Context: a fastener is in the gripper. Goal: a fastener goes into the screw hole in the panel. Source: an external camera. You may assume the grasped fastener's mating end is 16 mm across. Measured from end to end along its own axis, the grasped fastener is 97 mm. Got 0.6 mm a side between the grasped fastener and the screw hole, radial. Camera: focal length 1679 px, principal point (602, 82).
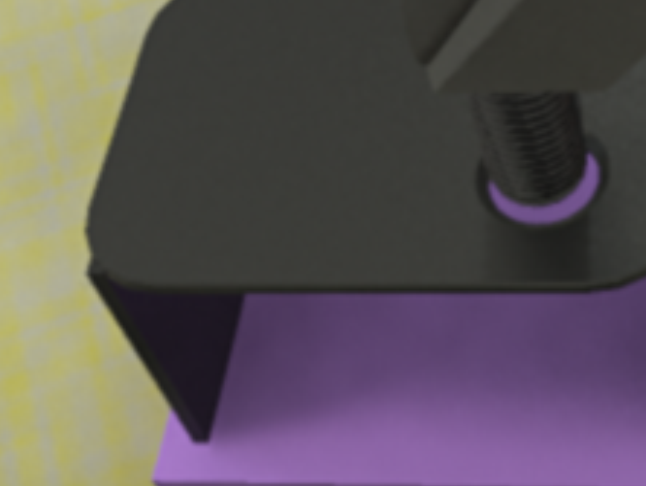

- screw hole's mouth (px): (542, 173)
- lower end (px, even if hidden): (538, 163)
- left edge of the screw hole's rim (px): (488, 186)
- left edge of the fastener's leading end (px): (492, 174)
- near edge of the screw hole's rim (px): (553, 216)
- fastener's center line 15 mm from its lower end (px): (528, 118)
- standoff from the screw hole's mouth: 1.6 mm
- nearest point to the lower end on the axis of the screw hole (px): (540, 166)
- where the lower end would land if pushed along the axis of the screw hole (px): (539, 169)
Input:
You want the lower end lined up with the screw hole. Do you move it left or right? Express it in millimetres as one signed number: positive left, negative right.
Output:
-0.3
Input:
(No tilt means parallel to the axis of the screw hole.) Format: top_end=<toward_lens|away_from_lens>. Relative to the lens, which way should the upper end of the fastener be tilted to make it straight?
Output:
top_end=away_from_lens
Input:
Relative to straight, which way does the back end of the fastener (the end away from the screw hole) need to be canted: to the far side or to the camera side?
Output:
Far side
